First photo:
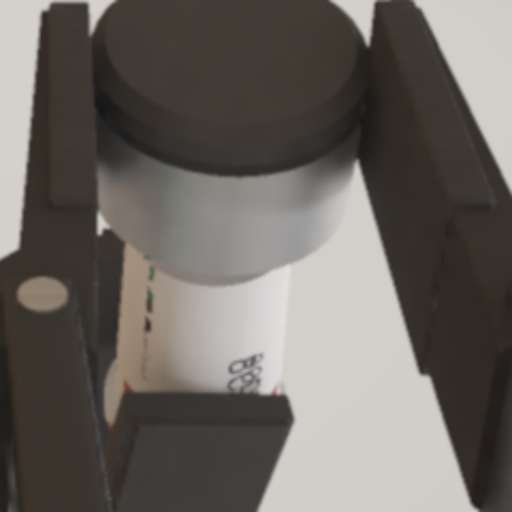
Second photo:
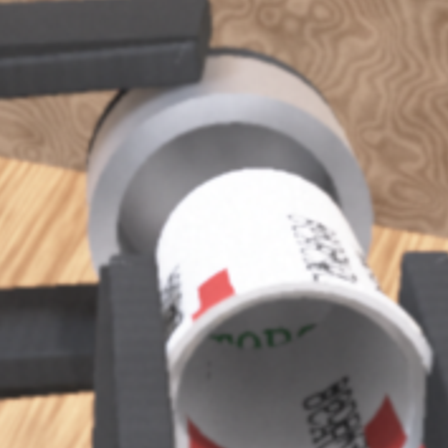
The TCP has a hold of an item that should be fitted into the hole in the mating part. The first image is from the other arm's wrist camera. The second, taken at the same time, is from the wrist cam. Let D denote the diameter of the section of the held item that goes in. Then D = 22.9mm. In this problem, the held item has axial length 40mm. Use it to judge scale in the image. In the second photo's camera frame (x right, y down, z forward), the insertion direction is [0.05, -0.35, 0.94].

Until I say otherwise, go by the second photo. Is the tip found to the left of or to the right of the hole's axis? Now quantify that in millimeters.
2.0 mm right

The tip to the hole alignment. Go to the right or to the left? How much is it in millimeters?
2.0 mm left

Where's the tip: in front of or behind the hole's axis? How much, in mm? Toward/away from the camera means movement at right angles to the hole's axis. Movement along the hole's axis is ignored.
0.6 mm behind

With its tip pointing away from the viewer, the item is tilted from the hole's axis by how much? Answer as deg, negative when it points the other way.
0

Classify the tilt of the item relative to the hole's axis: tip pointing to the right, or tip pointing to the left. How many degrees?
0 deg

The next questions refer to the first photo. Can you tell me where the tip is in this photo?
(209, 224)

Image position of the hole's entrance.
(218, 177)

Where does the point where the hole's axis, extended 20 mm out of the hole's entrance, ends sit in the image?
(209, 278)

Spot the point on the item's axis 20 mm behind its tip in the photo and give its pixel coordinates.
(202, 318)

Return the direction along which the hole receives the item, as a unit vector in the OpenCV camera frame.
[-0.03, -0.78, -0.62]

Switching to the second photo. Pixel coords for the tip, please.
(255, 263)

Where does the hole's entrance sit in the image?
(229, 229)

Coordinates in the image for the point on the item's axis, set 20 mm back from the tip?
(273, 331)

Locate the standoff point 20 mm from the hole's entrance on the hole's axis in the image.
(244, 291)

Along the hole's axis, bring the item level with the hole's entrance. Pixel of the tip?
(246, 230)

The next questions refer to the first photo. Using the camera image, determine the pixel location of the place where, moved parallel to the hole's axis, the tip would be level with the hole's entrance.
(214, 166)
